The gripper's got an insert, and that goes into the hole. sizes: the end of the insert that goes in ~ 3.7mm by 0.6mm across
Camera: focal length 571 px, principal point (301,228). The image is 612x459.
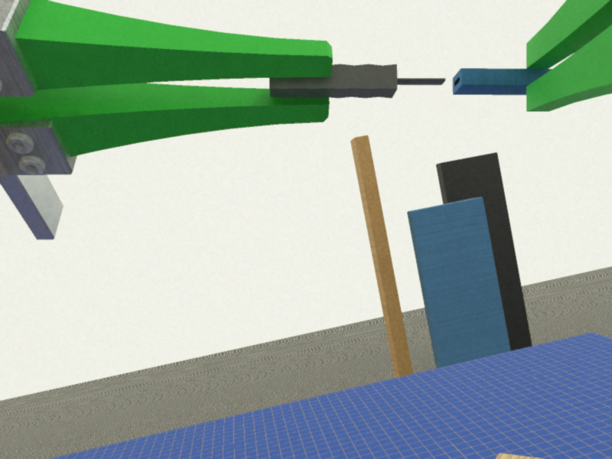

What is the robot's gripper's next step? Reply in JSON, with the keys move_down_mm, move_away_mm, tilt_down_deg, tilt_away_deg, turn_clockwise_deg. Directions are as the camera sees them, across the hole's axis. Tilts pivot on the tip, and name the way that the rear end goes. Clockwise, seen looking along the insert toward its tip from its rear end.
{"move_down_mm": 0.0, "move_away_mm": 0.0, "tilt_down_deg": 0, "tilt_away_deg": 0, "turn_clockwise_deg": 0}

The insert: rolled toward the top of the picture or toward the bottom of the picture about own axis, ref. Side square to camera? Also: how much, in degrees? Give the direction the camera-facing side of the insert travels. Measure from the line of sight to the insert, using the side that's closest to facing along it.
Unclear from this view: somewhere between 34.0° up and 4.0° up. A closer look or another angle would help.

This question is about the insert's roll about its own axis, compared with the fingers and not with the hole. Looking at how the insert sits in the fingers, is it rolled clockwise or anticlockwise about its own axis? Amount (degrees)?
Can't tell exactly from this view: probably between 35.0° clockwise and 5.0° clockwise. I'd look again from closer, or from another side.

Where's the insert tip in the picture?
(443,81)

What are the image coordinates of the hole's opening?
(456,81)

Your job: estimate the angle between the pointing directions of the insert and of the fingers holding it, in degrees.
0.0

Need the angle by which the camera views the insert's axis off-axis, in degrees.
75.1

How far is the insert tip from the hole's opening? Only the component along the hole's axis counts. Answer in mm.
3.2 mm

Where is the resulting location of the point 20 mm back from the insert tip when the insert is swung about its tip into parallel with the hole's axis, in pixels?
(361,80)

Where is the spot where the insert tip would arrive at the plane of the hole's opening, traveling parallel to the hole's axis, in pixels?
(456,81)

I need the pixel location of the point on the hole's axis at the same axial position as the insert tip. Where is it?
(443,81)
